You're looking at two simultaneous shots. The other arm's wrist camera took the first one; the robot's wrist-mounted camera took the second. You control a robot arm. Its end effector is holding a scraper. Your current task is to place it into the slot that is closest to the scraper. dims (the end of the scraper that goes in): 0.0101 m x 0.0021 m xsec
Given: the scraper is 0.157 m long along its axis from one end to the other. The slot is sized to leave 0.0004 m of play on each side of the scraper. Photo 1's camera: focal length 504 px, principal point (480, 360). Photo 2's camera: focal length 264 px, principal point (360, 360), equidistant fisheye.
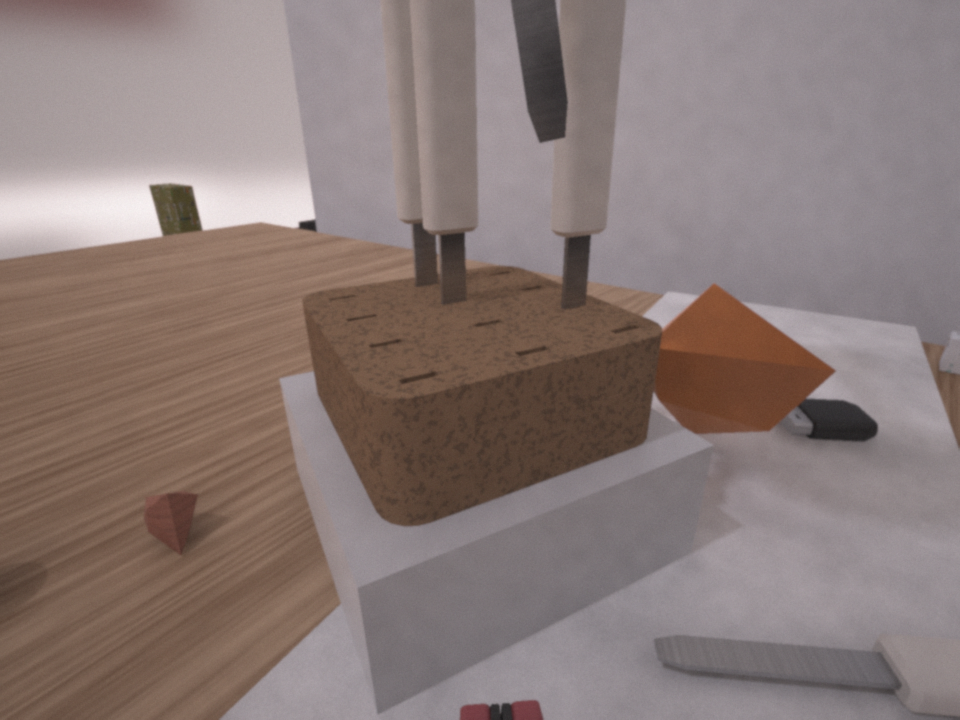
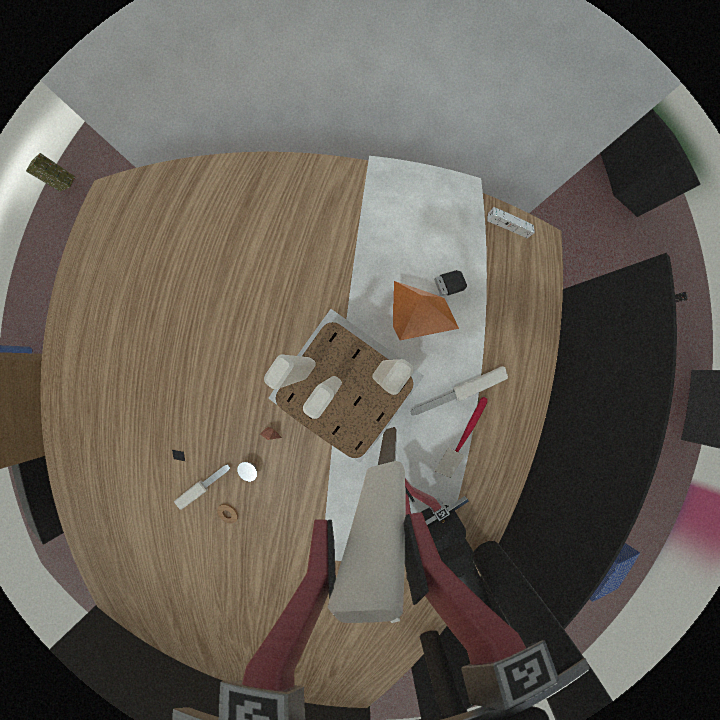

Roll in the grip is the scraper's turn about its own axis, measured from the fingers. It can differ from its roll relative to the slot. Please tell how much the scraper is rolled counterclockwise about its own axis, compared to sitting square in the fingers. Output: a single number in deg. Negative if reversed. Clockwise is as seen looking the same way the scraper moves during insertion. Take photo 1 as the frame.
18.7
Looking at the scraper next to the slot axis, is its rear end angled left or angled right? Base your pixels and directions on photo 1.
Left
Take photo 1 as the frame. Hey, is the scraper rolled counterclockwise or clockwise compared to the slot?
Clockwise
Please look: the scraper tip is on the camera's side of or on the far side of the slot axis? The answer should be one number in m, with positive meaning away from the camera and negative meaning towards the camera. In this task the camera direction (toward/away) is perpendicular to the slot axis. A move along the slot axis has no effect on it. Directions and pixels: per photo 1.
0.002
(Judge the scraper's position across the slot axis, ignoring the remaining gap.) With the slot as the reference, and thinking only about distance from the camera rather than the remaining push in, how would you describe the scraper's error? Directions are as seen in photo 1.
Further from the camera than the target
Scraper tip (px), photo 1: (552, 140)
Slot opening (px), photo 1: (532, 351)
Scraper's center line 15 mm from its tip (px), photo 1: (543, 75)
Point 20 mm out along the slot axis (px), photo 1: (534, 287)
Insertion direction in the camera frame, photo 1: [0.01, 0.91, 0.41]
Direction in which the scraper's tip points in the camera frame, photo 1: [0.21, 0.88, 0.42]
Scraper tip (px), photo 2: (390, 428)
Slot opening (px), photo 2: (380, 417)
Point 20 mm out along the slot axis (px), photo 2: (382, 421)
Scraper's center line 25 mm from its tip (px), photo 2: (389, 440)
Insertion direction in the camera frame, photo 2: [-0.02, 0.01, 1.00]
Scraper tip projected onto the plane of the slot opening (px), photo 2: (382, 414)
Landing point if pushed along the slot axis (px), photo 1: (543, 348)
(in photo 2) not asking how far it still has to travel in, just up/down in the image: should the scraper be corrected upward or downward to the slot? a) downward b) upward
a
